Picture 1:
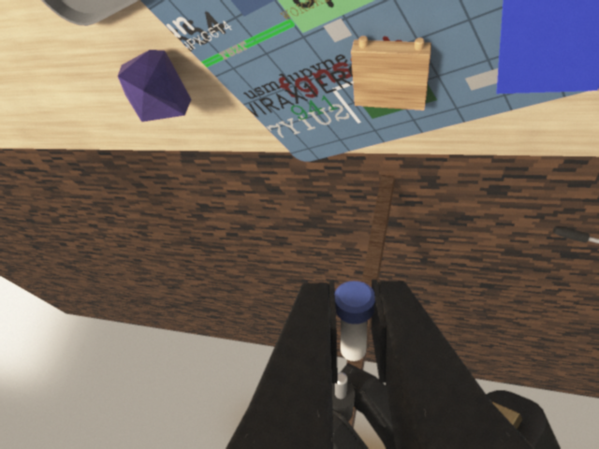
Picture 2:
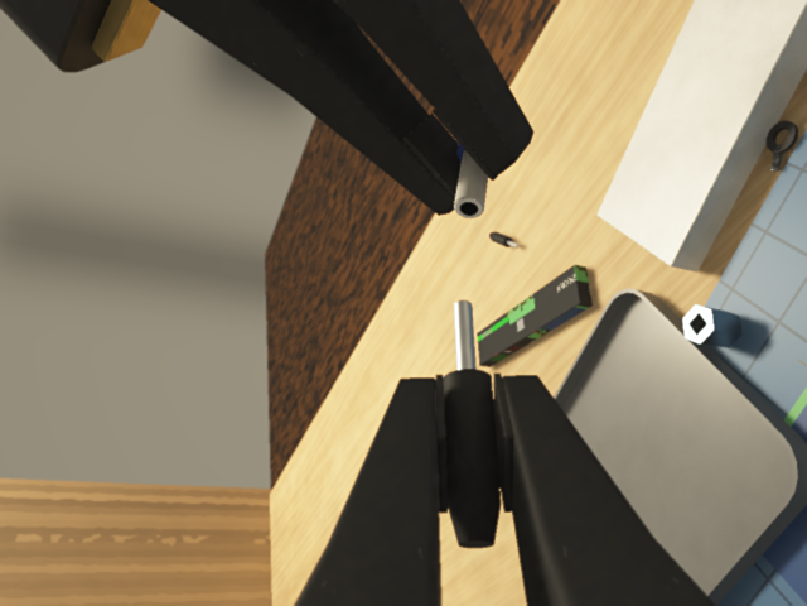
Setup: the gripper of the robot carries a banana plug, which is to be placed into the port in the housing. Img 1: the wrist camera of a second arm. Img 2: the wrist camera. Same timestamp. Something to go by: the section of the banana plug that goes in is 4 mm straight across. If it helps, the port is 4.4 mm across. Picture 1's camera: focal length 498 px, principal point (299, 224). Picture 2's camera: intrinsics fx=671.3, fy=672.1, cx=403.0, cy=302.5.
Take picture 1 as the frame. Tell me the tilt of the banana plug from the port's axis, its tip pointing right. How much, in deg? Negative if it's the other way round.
1

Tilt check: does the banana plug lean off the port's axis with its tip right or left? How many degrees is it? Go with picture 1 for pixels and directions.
Right, 1°

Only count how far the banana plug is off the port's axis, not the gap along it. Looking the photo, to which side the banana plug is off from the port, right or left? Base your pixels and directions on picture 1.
Left

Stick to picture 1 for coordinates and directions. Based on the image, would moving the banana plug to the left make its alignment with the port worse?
Yes

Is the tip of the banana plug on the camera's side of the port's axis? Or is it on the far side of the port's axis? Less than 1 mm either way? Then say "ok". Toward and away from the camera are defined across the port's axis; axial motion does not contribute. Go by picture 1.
Far side

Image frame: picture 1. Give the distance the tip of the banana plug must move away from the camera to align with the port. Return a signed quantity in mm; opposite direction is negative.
-4.4

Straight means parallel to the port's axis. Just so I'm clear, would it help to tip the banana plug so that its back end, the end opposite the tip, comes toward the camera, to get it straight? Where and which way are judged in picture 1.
Yes

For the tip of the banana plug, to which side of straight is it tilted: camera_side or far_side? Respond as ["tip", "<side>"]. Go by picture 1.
["tip", "camera_side"]

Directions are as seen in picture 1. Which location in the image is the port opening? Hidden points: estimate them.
(353, 350)

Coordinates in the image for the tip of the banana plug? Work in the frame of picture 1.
(341, 377)

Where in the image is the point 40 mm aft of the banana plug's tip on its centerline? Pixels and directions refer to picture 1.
(340, 409)

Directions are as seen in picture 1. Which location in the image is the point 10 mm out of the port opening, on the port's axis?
(352, 368)

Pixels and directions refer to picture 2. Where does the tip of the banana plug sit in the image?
(463, 303)

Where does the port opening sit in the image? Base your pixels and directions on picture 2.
(468, 208)

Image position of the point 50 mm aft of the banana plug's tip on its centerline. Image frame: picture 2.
(476, 543)

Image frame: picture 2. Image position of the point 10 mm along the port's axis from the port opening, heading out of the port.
(464, 239)

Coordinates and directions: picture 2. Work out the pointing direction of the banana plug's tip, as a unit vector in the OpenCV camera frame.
[0.00, -0.86, 0.52]

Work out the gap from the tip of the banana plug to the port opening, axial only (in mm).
23.7 mm

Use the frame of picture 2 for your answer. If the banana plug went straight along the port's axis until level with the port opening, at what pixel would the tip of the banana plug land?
(473, 226)

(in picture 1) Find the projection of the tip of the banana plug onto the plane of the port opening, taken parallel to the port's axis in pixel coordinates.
(340, 336)

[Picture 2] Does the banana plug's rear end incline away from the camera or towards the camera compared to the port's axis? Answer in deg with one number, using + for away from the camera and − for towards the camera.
7
